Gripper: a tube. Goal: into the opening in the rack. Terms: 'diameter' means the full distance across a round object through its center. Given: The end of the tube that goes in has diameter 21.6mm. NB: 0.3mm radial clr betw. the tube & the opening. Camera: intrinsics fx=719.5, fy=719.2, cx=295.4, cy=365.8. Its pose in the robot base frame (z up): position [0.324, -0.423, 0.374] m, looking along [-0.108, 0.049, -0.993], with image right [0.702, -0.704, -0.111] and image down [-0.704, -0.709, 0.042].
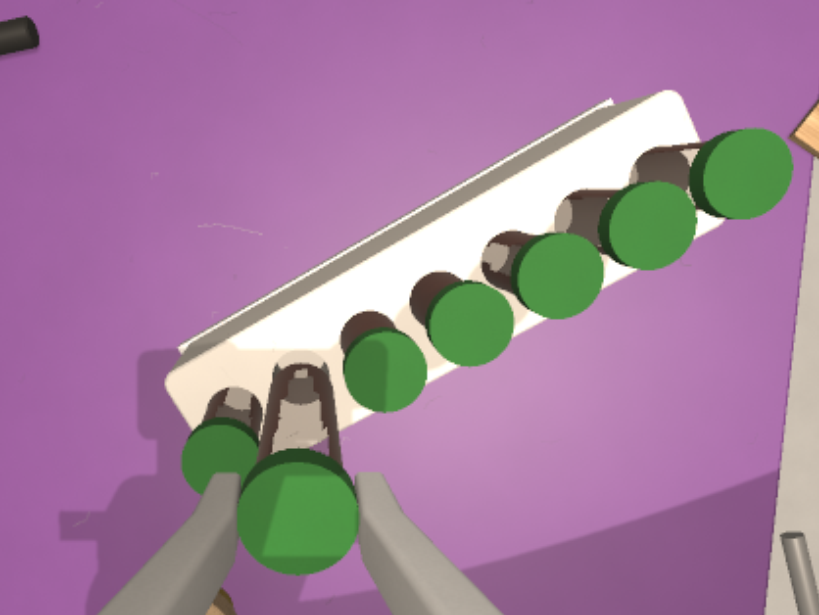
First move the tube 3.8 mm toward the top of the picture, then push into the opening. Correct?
Not yet. That move goes the wrong way. Shift the tube 3.8 mm toward the bottom of the picture. Then slide it straight in.
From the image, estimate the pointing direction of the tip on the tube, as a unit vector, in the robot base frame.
[0.08, 0.21, -0.97]
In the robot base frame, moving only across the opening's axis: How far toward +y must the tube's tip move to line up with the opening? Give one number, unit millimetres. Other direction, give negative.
-2.7
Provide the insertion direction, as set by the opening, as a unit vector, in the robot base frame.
[0.06, 0.21, -0.97]
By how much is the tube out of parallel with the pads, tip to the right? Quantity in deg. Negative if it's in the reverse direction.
1
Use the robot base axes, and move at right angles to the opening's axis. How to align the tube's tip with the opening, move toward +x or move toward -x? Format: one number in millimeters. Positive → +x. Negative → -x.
-2.6
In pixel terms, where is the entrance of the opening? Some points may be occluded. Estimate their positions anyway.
(301, 377)
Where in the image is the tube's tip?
(301, 393)
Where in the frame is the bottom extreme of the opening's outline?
(301, 404)
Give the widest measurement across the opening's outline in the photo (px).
58
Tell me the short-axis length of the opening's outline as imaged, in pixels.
55
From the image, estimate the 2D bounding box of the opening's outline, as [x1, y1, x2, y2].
[272, 349, 329, 404]
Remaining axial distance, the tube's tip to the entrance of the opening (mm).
Can't tell exactly from nearly end-on: about 33 to 61 mm. A side view would help.
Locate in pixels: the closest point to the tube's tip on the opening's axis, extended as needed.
(301, 404)
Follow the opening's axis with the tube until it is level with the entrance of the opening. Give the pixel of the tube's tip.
(300, 367)
